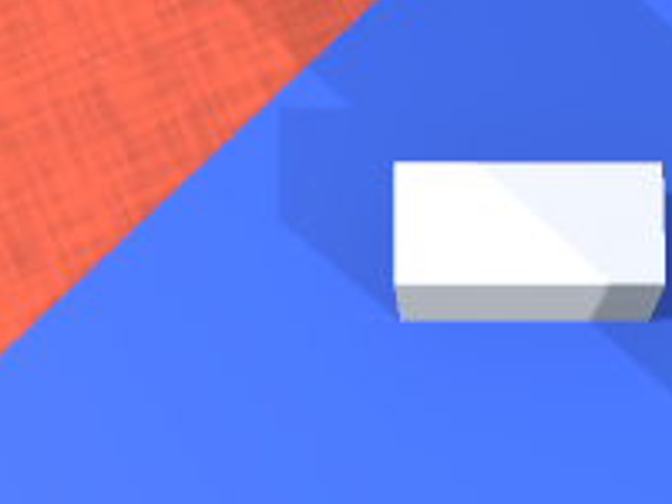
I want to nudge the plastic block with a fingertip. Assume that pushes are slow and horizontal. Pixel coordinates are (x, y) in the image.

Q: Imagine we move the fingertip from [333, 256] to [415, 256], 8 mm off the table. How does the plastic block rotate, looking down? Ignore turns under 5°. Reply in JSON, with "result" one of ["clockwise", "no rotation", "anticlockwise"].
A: {"result": "no rotation"}
